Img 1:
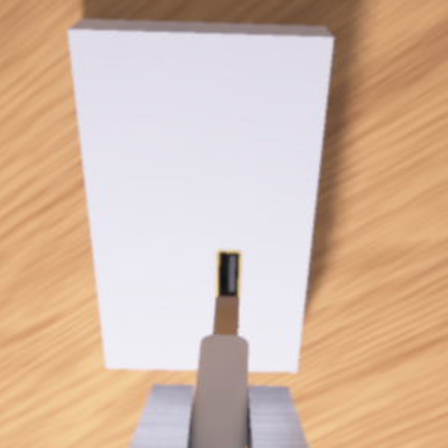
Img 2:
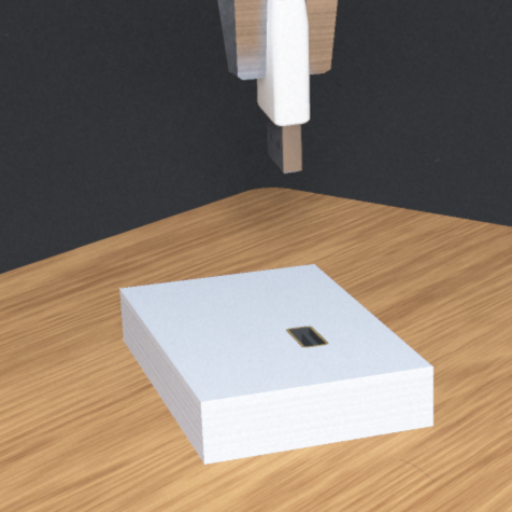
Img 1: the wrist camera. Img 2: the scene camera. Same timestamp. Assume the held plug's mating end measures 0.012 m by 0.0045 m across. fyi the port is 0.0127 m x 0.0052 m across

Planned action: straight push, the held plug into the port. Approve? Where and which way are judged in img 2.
Not yet. Tilt the held plug's rear end 10 degrees away from the camera, pivoting on its tip. Shift the held plug 0.0038 m right and 0.0102 m towards the camera. Then guide it straight in.
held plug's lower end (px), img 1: (227, 320)
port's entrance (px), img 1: (228, 275)
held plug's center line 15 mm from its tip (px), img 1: (223, 378)
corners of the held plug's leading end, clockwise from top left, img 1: (215, 295), (240, 296), (238, 344), (215, 343)
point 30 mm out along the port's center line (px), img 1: (228, 343)
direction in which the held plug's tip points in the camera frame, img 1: [0.04, -0.73, 0.69]
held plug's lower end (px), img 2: (284, 162)
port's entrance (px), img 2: (307, 336)
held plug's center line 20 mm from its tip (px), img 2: (282, 79)
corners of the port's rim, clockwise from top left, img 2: (288, 329), (309, 326), (326, 344), (304, 347)
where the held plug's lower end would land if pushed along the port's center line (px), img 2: (290, 322)
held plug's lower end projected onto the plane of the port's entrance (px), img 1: (227, 234)

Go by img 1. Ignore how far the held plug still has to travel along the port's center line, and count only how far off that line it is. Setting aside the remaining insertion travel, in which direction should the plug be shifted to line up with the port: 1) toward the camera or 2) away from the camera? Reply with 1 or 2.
2

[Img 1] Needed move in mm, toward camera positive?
-10.8 mm
